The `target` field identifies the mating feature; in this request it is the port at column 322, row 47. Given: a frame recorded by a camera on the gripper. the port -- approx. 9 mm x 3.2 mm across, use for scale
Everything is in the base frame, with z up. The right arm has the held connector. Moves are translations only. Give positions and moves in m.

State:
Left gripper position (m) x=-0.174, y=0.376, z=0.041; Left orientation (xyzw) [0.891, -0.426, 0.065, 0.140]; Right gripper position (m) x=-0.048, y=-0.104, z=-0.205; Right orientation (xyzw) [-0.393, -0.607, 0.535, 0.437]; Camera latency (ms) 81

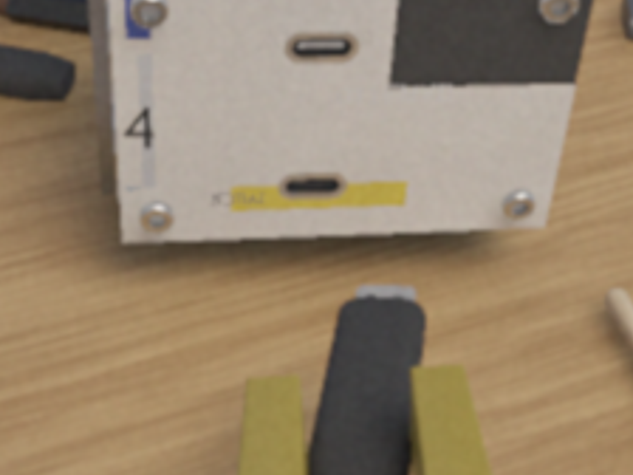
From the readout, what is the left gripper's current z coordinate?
0.041
